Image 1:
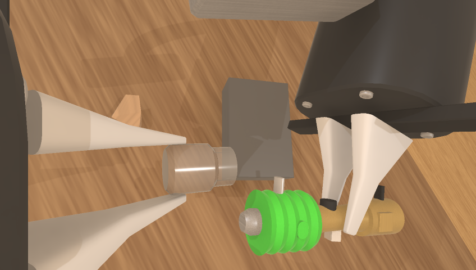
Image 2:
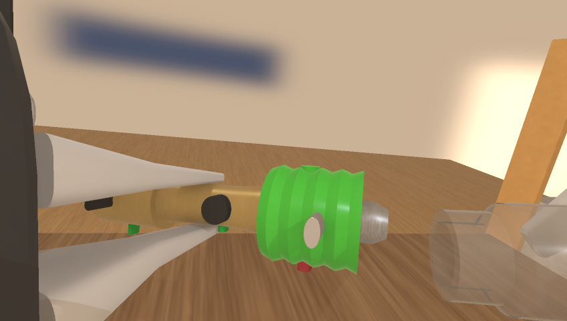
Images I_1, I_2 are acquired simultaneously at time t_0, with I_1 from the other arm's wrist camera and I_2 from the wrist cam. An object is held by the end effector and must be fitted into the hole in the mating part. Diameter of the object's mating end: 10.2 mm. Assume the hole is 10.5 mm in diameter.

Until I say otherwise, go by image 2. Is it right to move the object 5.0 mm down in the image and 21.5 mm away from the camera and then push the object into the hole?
Not yet. That move goes the wrong way. Swing the object's rear end 4° down in the image and 4° toward the camera, pivoting on its tip. Move the object 5.0 mm down in the image and 21.5 mm toward the camera. Then slide it straight in.
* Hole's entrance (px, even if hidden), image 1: (229, 165)
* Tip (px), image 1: (242, 221)
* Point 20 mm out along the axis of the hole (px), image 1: (274, 163)
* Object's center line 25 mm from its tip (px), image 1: (296, 219)
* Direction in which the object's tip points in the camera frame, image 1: [-0.93, -0.09, -0.36]
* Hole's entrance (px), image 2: (442, 253)
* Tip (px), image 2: (386, 224)
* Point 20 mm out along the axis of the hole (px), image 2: (320, 245)
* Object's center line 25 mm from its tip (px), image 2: (286, 212)
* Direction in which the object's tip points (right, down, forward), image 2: [0.97, 0.07, -0.25]
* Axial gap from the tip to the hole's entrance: 5.3 mm
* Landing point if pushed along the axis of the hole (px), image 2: (409, 225)
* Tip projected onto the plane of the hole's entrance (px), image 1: (229, 223)
